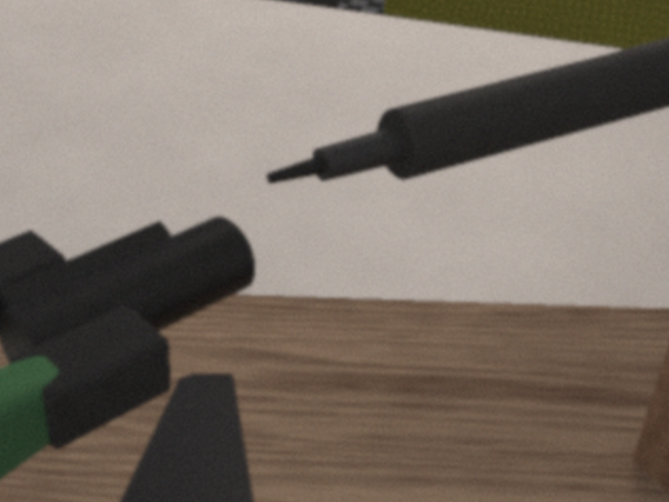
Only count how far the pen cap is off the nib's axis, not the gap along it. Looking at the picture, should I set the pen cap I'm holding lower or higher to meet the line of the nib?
higher

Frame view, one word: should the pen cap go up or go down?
up

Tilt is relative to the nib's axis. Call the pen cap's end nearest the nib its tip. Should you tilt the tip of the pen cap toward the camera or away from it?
toward

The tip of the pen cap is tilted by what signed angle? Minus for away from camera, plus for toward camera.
-12°

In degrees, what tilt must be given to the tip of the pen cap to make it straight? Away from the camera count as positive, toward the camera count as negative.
-12°

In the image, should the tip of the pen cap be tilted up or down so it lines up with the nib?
down

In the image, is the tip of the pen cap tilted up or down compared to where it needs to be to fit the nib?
up

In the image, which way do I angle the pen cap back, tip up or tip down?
Tip down

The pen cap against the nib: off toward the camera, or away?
toward the camera
